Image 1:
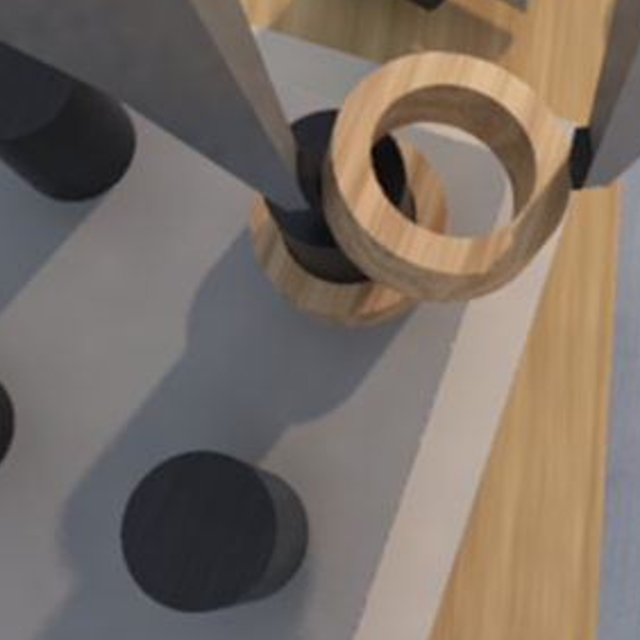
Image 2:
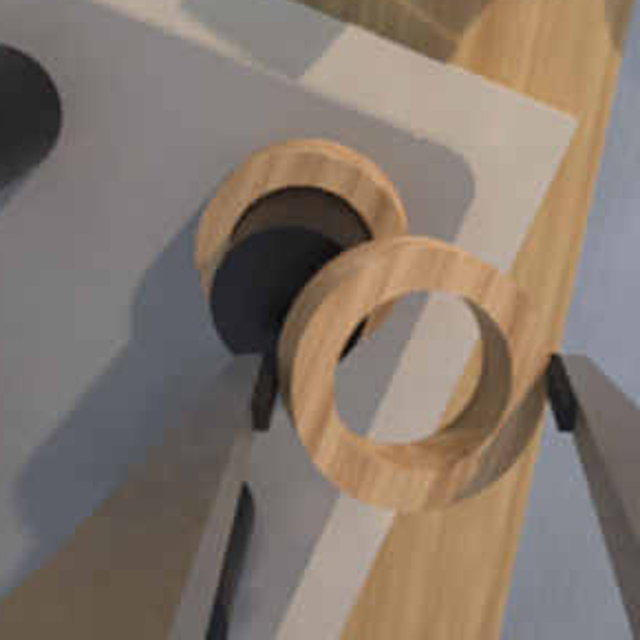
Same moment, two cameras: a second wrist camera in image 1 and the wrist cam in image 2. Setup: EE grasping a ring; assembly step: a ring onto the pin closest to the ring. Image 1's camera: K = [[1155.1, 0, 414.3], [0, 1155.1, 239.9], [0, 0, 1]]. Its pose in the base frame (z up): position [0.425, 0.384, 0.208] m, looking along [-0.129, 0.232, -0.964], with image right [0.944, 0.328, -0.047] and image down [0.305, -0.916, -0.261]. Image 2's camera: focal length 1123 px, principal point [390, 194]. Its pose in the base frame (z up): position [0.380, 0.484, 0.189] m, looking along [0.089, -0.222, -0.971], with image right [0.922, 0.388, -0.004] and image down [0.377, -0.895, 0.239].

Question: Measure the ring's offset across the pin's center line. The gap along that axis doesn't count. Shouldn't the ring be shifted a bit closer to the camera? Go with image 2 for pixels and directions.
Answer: Yes
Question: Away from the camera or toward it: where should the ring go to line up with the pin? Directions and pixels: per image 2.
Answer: Toward it
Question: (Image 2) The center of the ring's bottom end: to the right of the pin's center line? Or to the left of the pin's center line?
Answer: right
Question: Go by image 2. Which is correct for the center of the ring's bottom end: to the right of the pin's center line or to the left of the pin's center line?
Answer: right
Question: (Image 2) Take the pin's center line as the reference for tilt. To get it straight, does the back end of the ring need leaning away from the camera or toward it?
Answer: Away from the camera
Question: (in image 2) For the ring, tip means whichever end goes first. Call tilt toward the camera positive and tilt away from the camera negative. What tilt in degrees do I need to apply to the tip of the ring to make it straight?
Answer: +9°
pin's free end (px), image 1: [333, 177]
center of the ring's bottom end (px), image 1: [435, 194]
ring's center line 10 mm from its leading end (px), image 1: [452, 163]
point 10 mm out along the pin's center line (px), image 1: [325, 155]
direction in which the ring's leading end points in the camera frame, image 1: [-0.21, 0.39, 0.90]
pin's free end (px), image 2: [289, 303]
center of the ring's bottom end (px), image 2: [400, 359]
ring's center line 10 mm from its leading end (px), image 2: [421, 378]
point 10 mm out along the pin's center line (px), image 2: [282, 328]
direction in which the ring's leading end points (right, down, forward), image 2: [-0.26, -0.11, 0.96]
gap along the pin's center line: 6.1 mm
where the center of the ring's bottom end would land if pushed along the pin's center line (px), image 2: [400, 342]
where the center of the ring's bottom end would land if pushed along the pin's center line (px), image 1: [437, 206]
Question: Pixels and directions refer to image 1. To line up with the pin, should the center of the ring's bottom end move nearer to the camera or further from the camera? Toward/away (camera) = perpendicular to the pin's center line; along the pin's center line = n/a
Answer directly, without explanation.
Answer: further
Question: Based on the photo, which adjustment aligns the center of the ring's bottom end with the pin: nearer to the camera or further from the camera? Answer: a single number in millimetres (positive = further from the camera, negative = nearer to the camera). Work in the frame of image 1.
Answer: 8.4
